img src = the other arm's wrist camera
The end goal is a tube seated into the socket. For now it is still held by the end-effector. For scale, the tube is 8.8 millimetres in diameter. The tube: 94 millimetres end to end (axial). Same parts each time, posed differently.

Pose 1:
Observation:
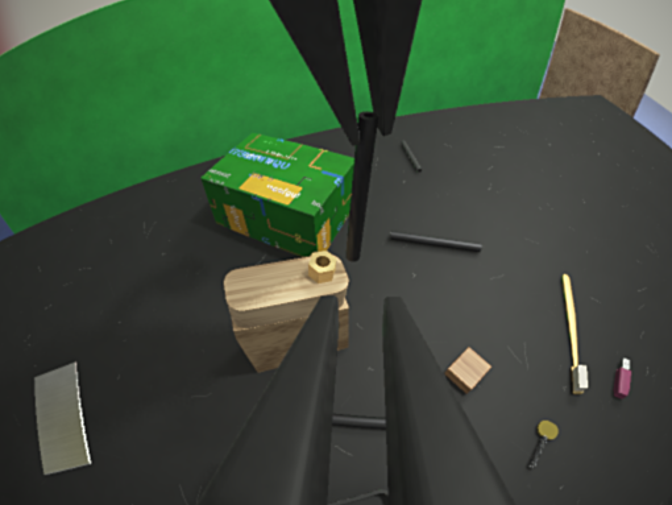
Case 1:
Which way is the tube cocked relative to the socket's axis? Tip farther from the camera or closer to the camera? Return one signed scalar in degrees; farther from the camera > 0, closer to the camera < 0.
1.5
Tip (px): [352, 256]

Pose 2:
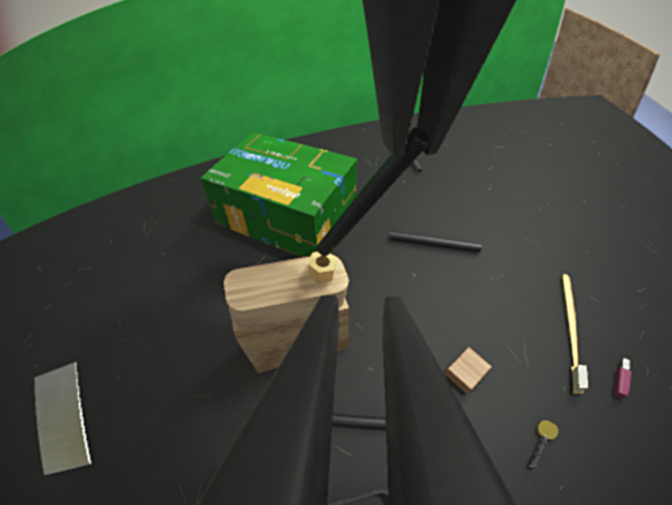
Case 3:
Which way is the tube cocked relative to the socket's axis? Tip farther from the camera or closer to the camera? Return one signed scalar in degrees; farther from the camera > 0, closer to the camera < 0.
10.3
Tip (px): [323, 249]

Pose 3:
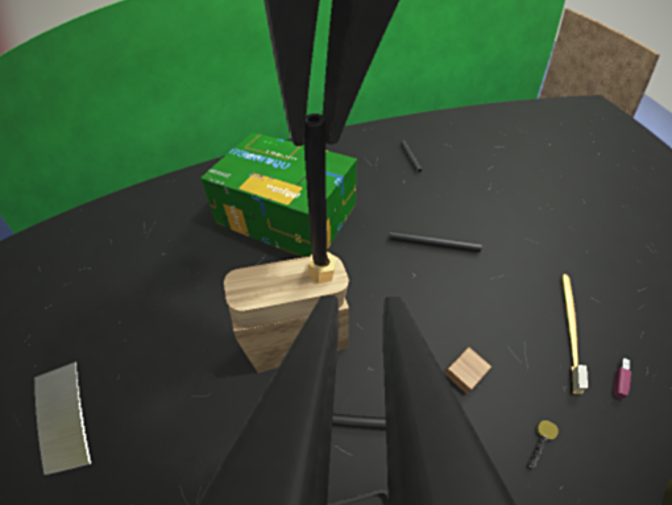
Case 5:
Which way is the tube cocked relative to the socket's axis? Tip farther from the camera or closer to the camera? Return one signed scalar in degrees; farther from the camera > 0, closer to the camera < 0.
6.6
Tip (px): [320, 259]

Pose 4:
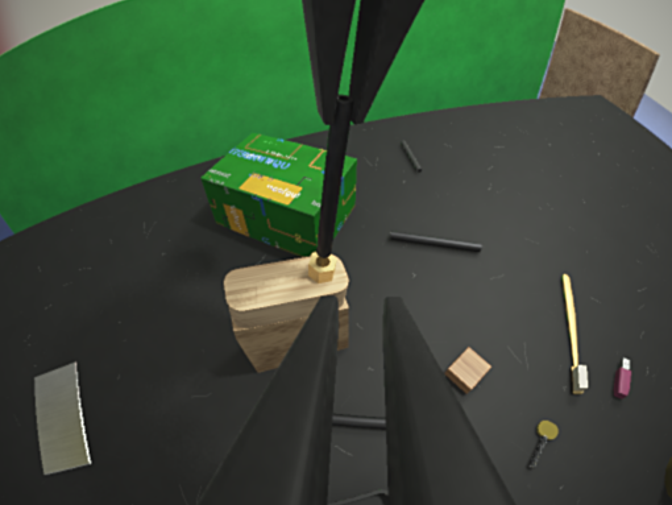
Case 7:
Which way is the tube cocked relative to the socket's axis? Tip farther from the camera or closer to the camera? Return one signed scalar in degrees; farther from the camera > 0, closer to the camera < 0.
0.0
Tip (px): [323, 252]
